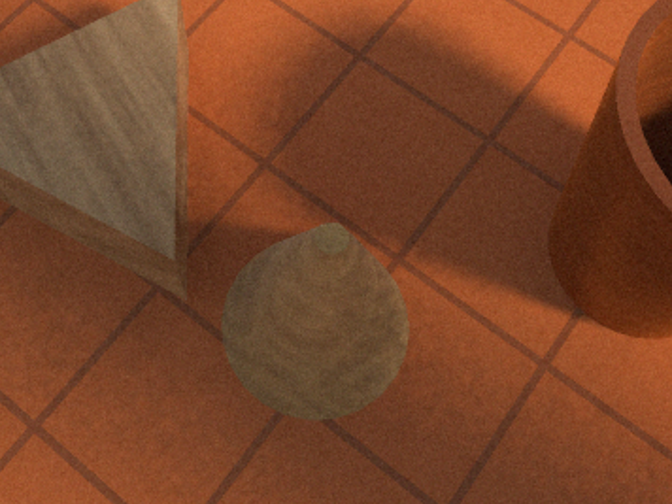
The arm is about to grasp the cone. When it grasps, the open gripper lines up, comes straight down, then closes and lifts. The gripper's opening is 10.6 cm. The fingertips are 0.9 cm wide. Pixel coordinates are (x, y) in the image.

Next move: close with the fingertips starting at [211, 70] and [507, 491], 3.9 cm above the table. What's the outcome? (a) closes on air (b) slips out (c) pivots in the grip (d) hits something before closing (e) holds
e
